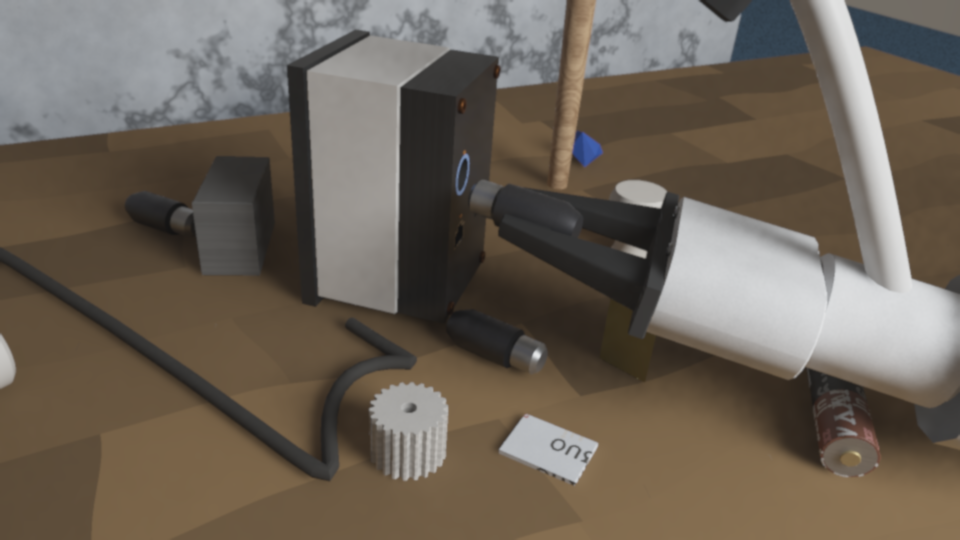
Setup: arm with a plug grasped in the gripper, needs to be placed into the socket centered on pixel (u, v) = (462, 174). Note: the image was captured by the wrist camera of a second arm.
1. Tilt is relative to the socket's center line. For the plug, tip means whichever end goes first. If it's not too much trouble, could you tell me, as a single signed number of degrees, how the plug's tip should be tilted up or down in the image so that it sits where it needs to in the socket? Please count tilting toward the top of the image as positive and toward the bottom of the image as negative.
-7°

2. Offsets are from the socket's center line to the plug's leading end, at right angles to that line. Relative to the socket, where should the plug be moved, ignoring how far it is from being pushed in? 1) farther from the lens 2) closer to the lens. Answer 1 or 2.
1

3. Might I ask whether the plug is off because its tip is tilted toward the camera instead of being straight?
No

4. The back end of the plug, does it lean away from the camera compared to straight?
No

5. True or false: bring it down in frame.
False

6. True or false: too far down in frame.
True
